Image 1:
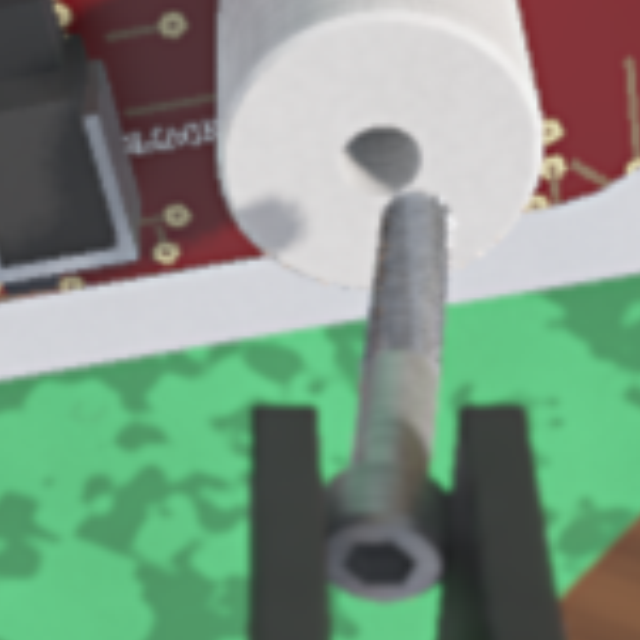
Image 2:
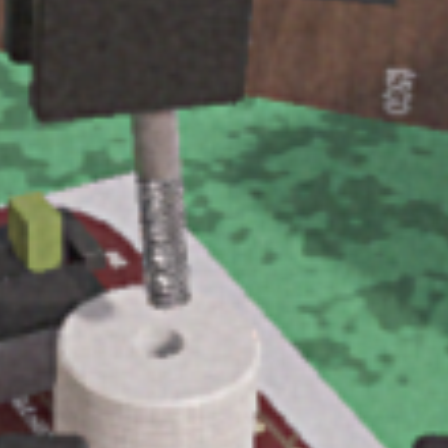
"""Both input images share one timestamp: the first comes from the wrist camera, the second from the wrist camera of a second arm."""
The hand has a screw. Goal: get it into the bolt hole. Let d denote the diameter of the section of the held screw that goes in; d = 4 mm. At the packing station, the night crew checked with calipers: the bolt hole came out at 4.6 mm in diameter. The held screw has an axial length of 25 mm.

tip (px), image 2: (168, 300)
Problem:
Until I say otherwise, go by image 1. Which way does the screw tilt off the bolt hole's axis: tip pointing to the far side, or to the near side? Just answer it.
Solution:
near side
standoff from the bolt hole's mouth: 6 mm
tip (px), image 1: (417, 217)
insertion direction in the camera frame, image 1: [0.00, -0.68, 0.73]
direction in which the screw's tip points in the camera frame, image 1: [0.13, -0.74, 0.66]
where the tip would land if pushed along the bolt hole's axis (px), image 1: (409, 160)
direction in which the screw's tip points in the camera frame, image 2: [0.10, 0.81, 0.58]
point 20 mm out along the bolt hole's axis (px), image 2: (172, 146)
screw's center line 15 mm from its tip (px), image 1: (395, 415)
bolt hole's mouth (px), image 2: (159, 342)
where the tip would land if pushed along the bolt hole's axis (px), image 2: (165, 352)
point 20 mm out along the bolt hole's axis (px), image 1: (405, 388)
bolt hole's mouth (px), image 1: (380, 161)
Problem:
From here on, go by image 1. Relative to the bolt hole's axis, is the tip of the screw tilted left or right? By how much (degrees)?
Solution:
8 degrees right
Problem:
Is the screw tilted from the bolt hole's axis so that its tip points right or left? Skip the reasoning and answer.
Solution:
right
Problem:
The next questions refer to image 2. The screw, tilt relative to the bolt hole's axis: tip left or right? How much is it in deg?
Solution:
7 degrees right
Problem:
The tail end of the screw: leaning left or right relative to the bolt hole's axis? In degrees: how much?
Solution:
7 degrees left
